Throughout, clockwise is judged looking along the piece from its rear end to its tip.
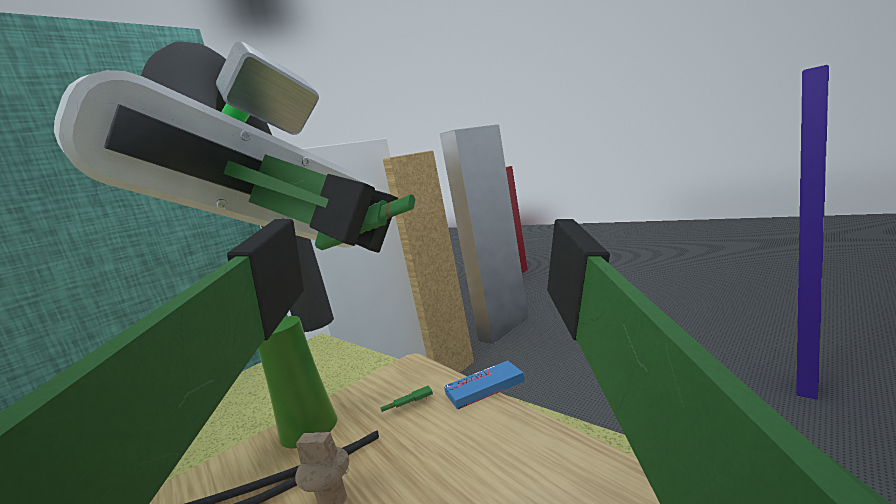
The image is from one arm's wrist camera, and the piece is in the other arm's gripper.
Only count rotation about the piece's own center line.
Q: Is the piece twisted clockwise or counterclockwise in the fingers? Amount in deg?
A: 13 degrees counterclockwise
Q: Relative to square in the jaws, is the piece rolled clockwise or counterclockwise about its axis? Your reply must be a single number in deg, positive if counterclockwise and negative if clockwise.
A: +13
